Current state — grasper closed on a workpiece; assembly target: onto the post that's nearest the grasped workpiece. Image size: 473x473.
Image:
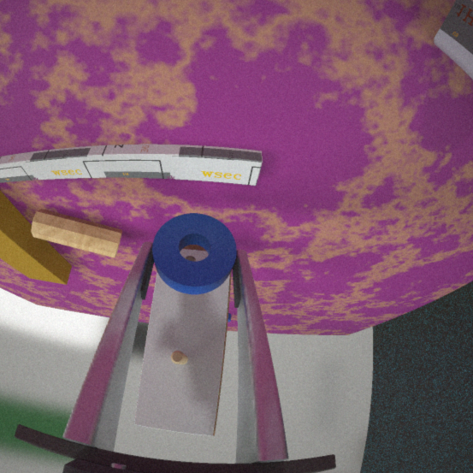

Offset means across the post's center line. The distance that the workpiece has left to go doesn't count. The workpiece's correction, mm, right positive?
-3 mm
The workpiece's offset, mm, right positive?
3 mm
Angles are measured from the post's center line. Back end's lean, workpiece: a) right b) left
a
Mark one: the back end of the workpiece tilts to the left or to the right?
right
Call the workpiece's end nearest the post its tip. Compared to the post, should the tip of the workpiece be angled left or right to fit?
Right.
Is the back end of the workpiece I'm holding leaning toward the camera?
No.
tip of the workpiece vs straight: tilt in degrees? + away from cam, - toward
-4°
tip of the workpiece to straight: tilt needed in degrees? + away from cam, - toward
+4°
